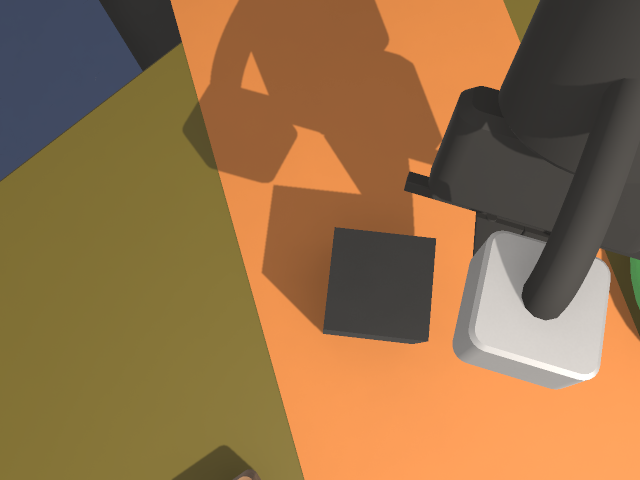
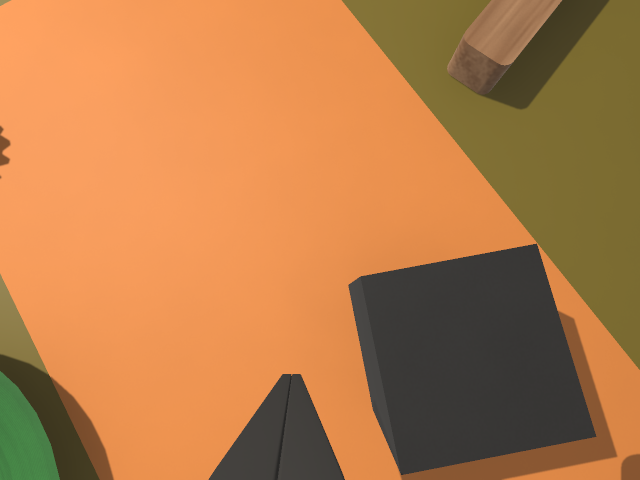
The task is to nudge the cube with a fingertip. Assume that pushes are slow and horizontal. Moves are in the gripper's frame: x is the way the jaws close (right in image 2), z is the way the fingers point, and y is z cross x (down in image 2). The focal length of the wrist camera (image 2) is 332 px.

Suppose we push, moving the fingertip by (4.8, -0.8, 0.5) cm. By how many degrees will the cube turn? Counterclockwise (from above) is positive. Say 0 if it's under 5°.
0

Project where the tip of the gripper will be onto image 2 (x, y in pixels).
(448, 351)

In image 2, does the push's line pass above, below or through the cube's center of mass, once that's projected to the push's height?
Through it

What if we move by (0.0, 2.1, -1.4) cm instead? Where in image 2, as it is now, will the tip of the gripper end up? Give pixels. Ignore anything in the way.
(290, 477)

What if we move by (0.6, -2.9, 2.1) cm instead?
(314, 266)

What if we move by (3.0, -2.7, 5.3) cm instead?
(372, 239)

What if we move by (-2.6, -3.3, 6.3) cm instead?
(244, 218)

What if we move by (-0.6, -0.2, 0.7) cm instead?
(274, 360)

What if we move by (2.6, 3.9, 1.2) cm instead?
(369, 441)

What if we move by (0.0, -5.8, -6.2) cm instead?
(178, 372)
